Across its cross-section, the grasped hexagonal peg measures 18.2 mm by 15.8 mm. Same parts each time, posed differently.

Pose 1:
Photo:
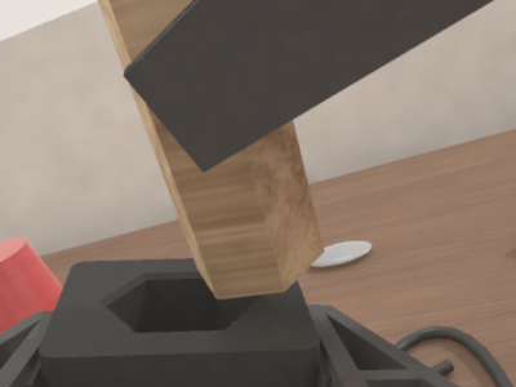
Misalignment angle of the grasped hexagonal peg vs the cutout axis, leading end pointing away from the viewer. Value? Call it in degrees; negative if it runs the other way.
11
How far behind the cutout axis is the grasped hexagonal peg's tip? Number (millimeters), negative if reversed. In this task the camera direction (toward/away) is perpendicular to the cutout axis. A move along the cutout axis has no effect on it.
1
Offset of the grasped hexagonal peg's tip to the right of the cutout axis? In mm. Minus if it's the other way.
11
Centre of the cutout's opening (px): (180, 299)

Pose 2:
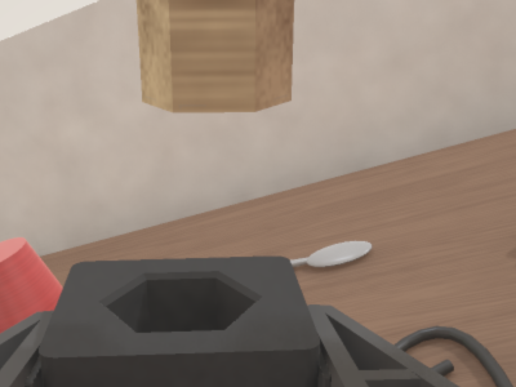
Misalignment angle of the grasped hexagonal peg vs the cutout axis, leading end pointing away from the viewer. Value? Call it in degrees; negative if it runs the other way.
0
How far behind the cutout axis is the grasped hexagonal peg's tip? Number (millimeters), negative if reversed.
-1
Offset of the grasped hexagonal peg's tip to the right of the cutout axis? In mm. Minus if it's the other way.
5
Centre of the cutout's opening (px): (180, 299)

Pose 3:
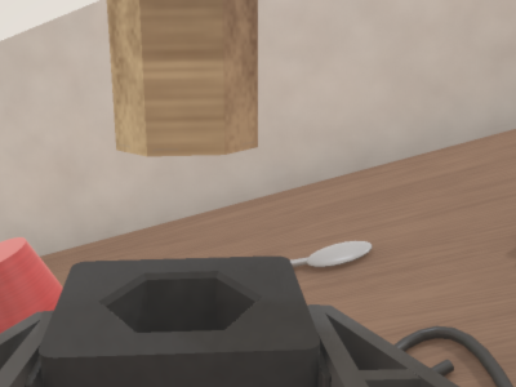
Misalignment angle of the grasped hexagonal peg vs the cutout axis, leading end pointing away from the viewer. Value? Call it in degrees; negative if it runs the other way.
-6
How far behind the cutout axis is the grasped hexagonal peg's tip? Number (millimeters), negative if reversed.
1
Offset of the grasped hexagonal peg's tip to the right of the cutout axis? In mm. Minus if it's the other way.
2
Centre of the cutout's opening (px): (180, 299)

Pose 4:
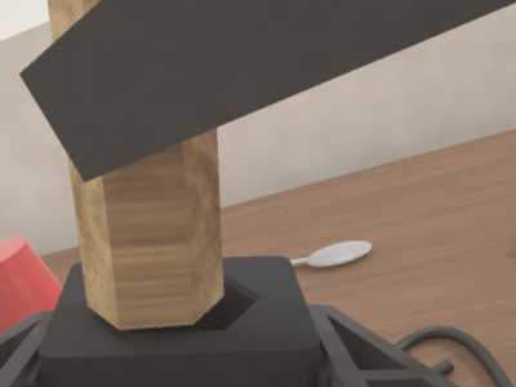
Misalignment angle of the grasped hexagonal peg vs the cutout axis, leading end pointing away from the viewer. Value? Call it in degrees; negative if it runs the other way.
0
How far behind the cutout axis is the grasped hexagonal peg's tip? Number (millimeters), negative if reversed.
-4
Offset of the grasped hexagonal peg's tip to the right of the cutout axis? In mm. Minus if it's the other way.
-3
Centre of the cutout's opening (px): (180, 299)

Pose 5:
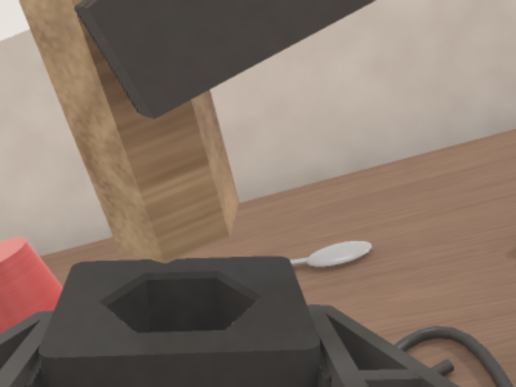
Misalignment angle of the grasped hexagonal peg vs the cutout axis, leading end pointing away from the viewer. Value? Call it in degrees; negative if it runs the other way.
11
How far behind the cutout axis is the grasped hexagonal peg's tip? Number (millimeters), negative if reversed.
3
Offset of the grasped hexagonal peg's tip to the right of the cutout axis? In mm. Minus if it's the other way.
0
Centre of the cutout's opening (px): (180, 299)
